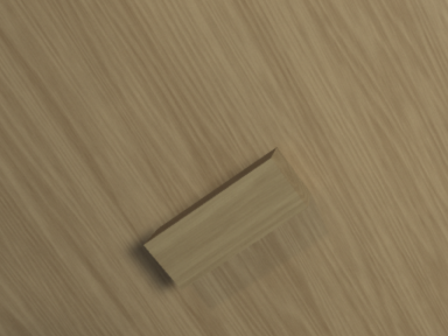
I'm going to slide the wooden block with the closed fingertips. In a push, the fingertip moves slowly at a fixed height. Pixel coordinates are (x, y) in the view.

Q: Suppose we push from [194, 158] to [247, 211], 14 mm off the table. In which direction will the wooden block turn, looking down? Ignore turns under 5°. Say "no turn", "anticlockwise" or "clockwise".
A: clockwise
